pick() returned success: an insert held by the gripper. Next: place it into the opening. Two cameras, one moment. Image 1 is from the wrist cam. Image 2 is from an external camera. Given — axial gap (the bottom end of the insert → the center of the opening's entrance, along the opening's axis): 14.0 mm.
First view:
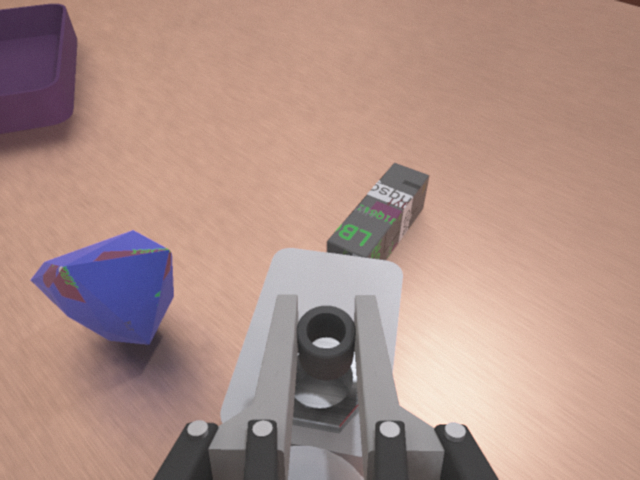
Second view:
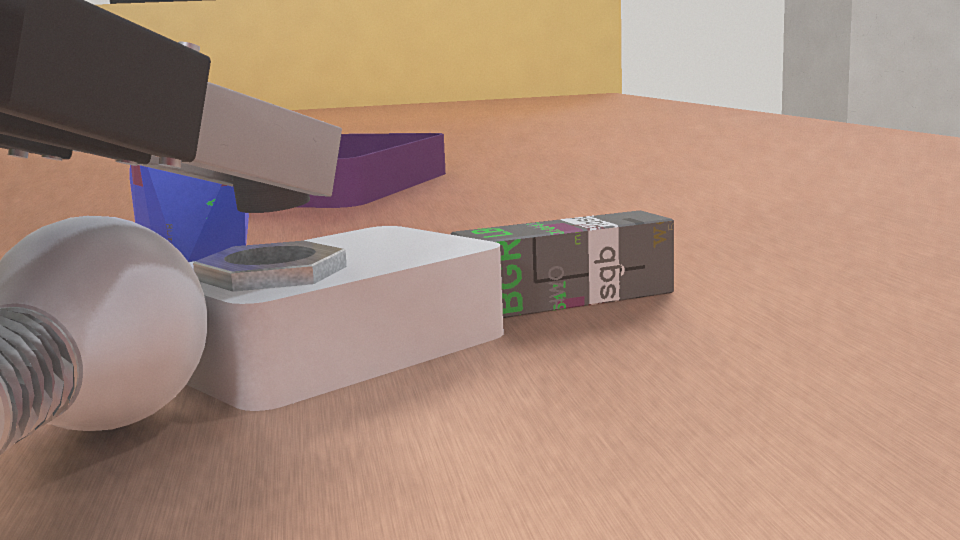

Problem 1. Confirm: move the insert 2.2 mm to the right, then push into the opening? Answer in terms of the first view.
Not yet. That move goes the wrong way. Tilt the insert's top 5 deg away from the viewer, pivoting on its leading end. Move the insert 2.2 mm to the left. Then guide it straight in.
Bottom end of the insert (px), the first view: [326, 354]
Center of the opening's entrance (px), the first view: [320, 376]
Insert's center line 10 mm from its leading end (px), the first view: [326, 340]
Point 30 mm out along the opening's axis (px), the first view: [319, 330]
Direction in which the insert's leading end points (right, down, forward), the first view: [0.01, 0.62, 0.78]
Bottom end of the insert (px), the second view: [273, 204]
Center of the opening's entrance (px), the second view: [270, 254]
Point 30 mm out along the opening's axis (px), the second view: [260, 144]
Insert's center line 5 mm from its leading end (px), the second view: [270, 185]
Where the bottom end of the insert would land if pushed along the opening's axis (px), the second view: [278, 255]
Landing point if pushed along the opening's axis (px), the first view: [326, 374]

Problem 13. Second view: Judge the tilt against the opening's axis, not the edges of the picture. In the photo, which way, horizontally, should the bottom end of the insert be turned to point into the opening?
Left

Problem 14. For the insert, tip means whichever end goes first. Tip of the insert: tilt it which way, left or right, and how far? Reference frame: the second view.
4° to the left
